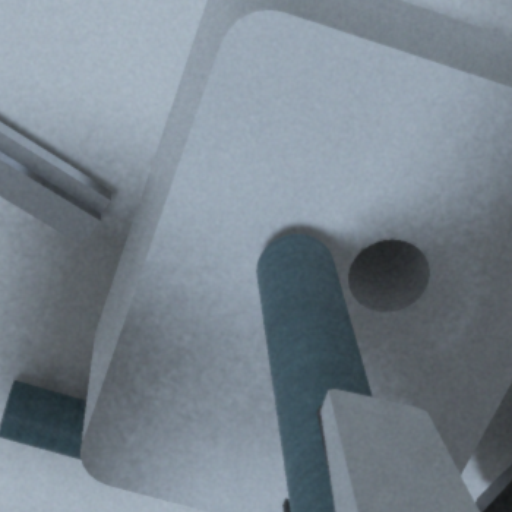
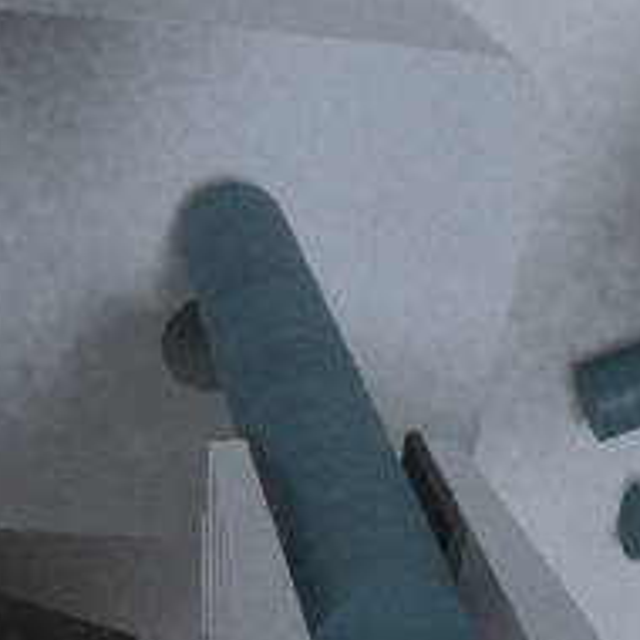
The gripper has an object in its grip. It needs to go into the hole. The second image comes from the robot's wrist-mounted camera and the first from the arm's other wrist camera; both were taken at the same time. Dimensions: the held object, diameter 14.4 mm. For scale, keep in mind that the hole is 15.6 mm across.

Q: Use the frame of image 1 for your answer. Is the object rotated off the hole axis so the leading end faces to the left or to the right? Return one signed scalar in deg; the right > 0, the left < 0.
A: 0
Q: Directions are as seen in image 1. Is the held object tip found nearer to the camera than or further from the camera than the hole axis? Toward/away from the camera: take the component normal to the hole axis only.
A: Nearer
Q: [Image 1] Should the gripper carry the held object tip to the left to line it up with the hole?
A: No
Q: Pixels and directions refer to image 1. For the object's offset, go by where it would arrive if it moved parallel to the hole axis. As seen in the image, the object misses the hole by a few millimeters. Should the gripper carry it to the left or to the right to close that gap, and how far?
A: To the right, 16.3 mm
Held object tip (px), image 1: (295, 269)
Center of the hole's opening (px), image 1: (389, 278)
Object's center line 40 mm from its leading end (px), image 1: (319, 381)
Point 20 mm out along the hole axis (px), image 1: (407, 330)
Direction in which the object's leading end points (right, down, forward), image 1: [0.00, -0.47, 0.88]
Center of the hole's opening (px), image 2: (217, 346)
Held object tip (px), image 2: (232, 234)
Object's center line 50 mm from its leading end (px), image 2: (304, 419)
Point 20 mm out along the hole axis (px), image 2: (236, 415)
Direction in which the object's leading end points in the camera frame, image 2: [0.00, -0.47, 0.88]
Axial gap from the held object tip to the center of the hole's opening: 6.0 mm
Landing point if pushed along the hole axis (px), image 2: (226, 217)
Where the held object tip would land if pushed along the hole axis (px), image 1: (292, 255)
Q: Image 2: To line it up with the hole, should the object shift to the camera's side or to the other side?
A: the other side
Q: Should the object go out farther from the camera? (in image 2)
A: Yes
